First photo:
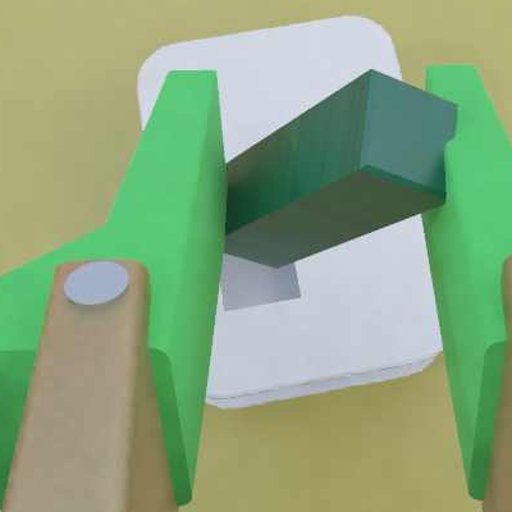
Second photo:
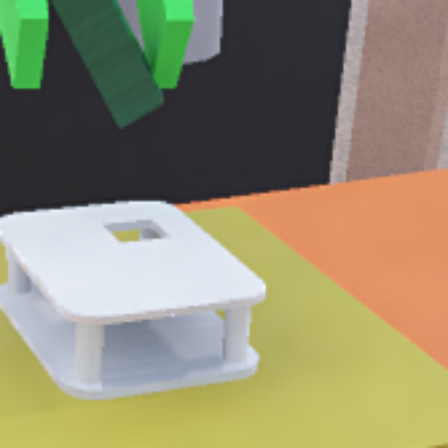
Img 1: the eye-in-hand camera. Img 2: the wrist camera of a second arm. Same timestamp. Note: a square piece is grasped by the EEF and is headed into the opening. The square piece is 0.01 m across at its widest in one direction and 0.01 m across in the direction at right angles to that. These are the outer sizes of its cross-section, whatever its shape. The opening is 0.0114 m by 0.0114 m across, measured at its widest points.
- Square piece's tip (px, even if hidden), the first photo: x=245, y=219
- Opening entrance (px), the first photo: x=256, y=267
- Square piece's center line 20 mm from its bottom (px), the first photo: x=330, y=176
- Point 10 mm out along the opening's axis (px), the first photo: x=252, y=249
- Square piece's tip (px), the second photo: x=140, y=108
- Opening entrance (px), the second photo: x=136, y=230
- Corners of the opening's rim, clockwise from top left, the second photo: x=102, y=224, x=151, y=219, x=171, y=237, x=120, y=242
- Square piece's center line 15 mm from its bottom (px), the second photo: x=105, y=40
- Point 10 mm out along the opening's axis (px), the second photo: x=138, y=183
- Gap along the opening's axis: 25.2 mm
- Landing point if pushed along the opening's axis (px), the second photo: x=136, y=230
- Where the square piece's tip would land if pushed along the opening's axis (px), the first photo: x=256, y=268
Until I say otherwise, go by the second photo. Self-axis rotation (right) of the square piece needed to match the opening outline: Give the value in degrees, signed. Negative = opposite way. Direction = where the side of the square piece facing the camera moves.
+19
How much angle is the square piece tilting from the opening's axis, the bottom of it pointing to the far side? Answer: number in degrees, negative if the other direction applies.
+5
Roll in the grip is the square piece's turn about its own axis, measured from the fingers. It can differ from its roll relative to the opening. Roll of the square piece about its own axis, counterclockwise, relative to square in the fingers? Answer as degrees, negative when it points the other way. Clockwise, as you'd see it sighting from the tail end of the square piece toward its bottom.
-10
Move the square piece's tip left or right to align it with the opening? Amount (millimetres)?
0.1 mm right
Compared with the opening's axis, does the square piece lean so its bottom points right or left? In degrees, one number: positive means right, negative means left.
+30
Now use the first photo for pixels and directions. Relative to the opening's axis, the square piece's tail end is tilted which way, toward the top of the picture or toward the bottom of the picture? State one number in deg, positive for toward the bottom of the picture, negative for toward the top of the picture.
+1
